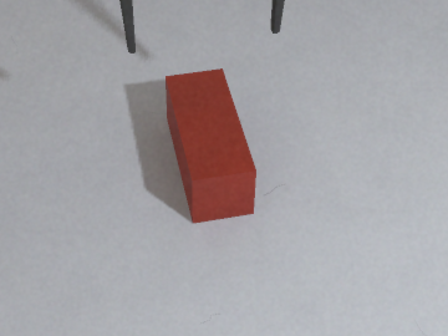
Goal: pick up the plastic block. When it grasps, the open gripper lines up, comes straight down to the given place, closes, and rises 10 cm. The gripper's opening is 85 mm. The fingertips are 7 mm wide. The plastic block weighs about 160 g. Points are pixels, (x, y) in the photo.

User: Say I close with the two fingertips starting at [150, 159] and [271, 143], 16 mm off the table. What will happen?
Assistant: It's held firmly, and lifts cleanly.
